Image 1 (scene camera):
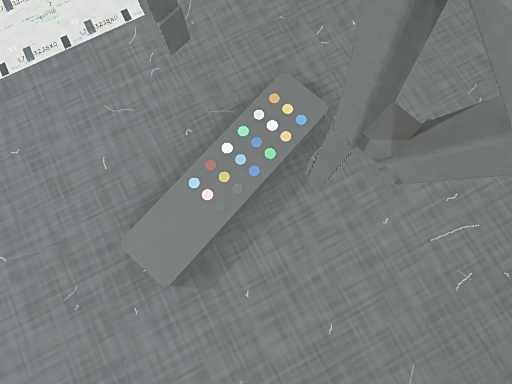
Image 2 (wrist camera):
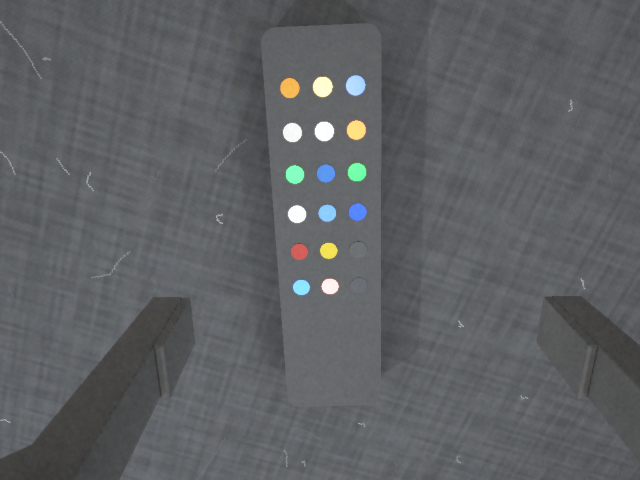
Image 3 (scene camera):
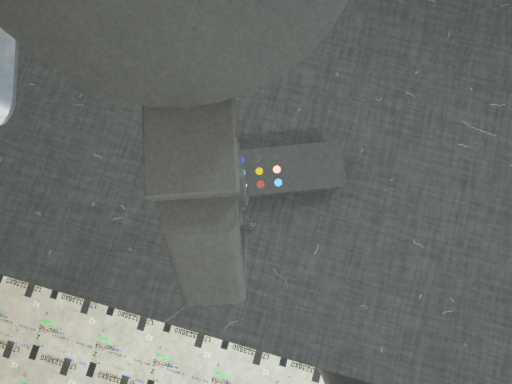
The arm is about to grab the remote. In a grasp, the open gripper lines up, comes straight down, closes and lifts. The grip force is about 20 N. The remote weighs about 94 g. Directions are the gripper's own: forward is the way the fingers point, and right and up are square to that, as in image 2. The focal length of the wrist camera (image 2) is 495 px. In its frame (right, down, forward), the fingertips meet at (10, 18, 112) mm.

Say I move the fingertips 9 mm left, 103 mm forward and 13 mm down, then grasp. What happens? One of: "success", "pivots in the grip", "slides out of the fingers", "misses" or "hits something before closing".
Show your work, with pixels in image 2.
Open fingertips: (235, 230) and (417, 229)
Their height above the table: 4 mm
Way in: clear.
The fingers overlap it by 13 mm from their tips.
Width at the pads: 42 mm
Once gripped, the pads press on it head-on.
Weight: about 94 g
Center of mass: (328, 234), 0 mm horizontally from the middle of where it's gripped
The pads can hold that.
Answer: success
